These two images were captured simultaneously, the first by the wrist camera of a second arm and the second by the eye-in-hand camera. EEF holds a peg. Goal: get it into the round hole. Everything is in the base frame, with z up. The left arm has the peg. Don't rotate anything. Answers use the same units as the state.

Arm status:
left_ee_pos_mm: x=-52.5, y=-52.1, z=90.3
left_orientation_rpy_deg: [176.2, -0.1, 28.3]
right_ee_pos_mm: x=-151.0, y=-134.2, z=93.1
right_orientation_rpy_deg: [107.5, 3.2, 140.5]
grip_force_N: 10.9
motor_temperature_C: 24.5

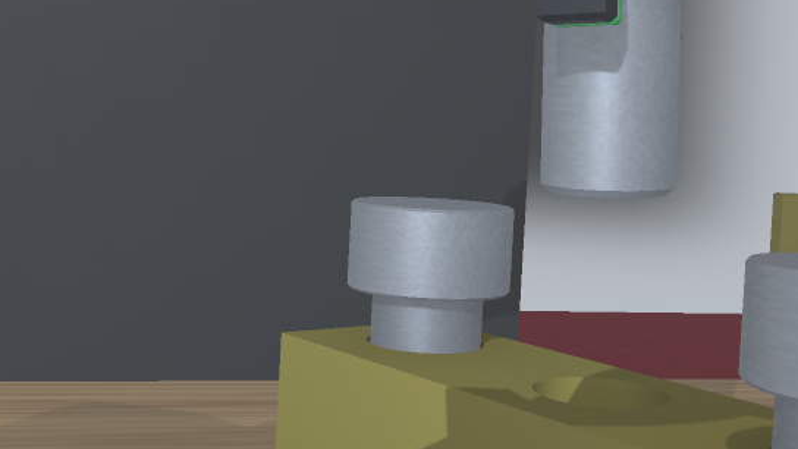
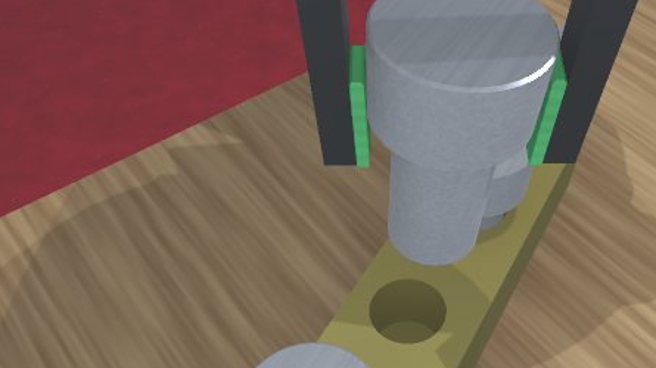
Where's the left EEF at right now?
x=-52.5, y=-52.1, z=90.3
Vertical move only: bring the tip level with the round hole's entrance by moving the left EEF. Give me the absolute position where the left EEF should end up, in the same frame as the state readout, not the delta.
x=-52.5, y=-52.1, z=59.4
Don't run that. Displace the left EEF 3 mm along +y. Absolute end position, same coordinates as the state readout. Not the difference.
x=-52.5, y=-49.1, z=90.3
